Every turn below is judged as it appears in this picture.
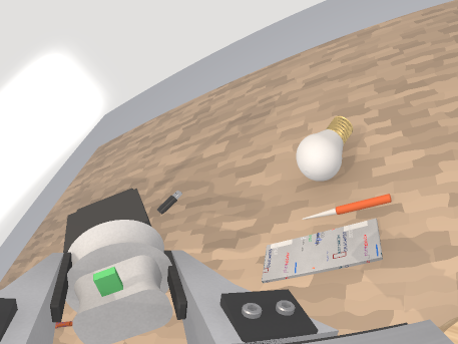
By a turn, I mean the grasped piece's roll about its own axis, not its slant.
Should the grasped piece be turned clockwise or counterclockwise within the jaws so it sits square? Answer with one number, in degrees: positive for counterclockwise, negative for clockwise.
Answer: -20

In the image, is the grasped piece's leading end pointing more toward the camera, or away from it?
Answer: Away
